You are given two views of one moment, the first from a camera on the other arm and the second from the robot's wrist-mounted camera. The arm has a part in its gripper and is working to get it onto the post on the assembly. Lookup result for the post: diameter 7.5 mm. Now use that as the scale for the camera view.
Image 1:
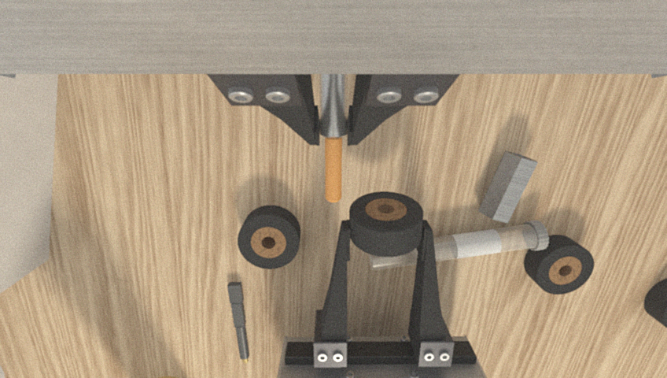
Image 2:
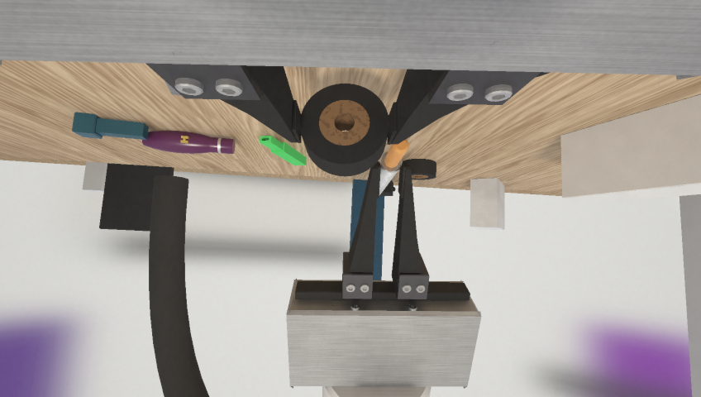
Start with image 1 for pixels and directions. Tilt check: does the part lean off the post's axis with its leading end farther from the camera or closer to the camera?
closer
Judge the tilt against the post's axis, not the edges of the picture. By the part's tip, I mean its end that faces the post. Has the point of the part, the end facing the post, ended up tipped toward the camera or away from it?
Toward the camera
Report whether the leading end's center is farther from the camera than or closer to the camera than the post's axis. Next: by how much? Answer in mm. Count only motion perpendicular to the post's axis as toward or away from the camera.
2.7 mm farther
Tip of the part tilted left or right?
Left
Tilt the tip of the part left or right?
Right
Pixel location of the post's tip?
(333, 200)
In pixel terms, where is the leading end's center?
(385, 208)
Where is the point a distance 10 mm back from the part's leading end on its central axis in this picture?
(385, 226)
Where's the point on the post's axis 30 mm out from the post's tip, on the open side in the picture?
(333, 255)
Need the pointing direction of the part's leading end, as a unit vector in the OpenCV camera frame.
[-0.04, -0.87, -0.49]
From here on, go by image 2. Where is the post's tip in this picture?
(401, 144)
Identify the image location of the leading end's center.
(345, 138)
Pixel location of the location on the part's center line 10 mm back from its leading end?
(344, 127)
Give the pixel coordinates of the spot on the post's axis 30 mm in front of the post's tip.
(415, 120)
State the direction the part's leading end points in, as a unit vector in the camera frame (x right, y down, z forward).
[0.01, 0.28, 0.96]
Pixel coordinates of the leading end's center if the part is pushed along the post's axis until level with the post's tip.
(345, 142)
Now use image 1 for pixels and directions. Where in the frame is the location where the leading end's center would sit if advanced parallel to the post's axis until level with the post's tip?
(386, 199)
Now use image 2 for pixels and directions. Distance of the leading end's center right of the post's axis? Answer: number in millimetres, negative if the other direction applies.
-24.0
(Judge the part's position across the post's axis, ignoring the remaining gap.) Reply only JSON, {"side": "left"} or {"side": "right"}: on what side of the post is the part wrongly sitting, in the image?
{"side": "left"}
